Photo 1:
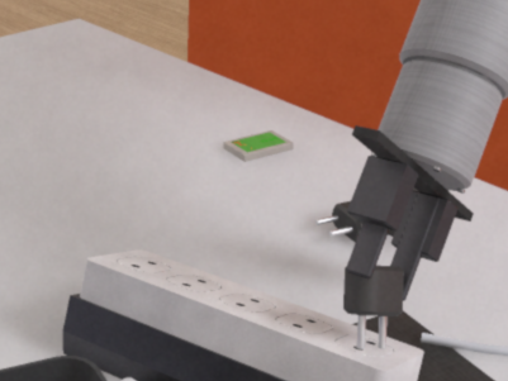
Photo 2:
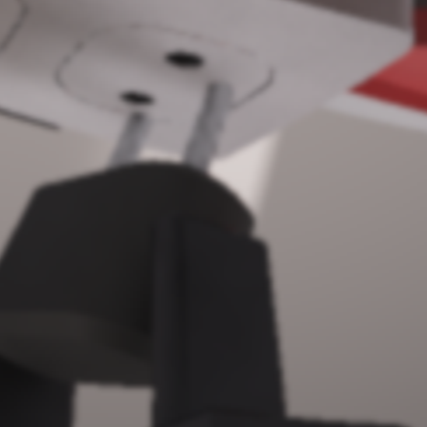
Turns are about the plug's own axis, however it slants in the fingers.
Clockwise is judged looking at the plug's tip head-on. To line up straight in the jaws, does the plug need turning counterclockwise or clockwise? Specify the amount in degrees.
10° clockwise
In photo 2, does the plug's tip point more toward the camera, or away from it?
Away
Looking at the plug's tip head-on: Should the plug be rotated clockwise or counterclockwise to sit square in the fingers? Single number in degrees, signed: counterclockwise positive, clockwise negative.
-10
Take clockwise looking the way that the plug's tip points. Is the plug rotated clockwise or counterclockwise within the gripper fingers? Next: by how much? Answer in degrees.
10° clockwise
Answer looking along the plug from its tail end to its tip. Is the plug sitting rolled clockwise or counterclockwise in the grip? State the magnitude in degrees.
10° clockwise
